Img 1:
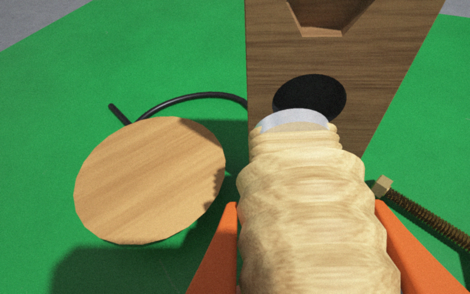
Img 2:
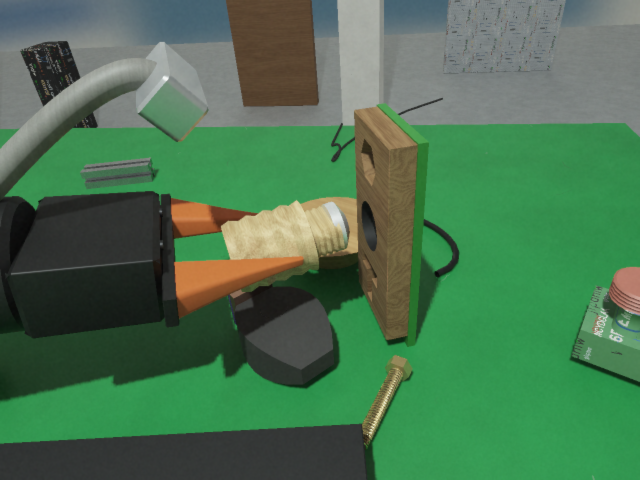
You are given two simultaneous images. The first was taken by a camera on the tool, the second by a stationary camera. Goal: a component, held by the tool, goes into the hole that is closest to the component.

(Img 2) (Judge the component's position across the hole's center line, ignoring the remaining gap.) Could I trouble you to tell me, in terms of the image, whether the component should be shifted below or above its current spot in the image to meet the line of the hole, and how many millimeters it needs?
Below, 4 mm

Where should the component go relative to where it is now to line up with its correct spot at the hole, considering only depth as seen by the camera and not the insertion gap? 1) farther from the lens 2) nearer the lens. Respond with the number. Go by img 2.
2

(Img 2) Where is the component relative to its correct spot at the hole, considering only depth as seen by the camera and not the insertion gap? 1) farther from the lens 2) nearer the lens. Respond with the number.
1

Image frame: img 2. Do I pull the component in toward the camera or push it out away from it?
Pull it in toward the camera, 7 mm.

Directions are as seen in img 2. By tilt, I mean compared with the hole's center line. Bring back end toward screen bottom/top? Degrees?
Toward screen top, 7°

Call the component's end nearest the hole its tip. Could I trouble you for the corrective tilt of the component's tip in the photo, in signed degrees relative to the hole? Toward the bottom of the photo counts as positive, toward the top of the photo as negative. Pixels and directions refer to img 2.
+7°

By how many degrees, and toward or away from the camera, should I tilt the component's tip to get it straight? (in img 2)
2 degrees, toward the camera.

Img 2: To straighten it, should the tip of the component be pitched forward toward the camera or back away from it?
The tip should be pitched forward toward the camera.
